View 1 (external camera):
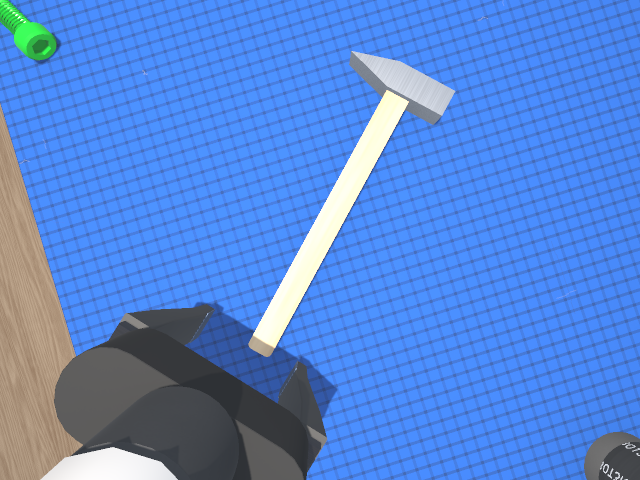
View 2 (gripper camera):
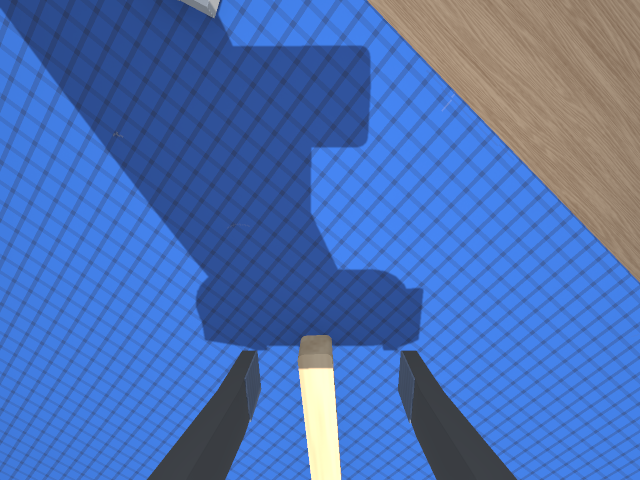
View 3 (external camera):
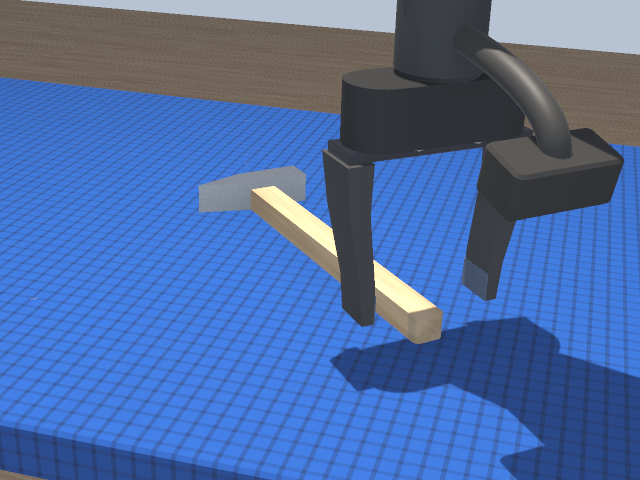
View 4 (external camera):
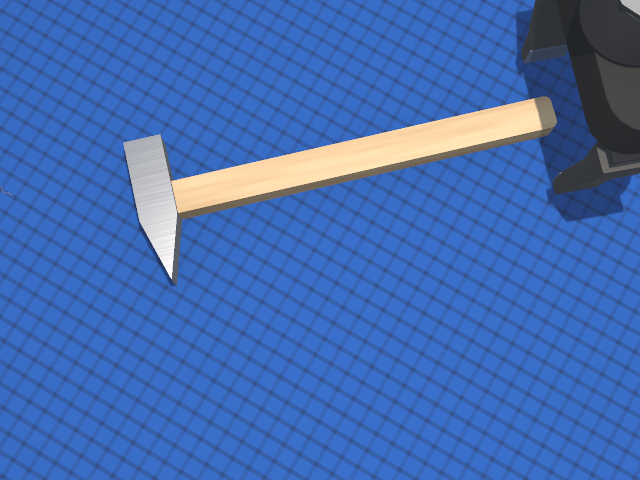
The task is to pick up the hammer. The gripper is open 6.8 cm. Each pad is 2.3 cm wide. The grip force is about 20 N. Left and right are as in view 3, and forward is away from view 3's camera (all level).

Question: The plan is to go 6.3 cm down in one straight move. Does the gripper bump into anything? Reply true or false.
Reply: true
